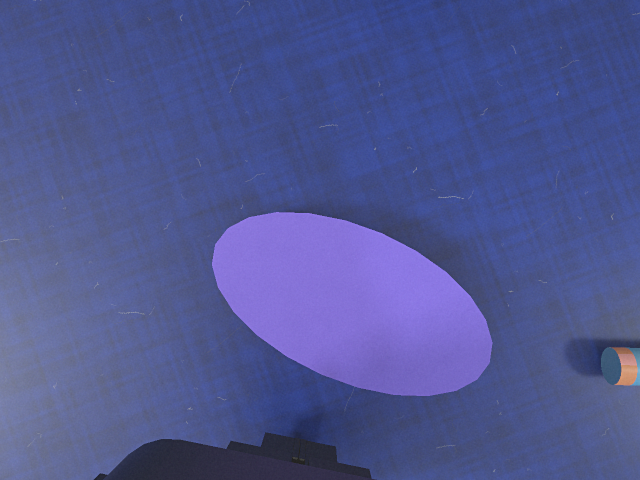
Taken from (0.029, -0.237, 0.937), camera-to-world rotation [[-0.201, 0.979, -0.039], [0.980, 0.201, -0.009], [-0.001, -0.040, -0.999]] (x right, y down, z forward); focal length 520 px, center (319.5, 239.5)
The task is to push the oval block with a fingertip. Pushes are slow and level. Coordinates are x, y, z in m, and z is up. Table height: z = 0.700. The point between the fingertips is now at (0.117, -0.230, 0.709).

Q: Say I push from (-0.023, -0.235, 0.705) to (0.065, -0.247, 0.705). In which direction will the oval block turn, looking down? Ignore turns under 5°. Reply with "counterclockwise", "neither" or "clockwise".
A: counterclockwise
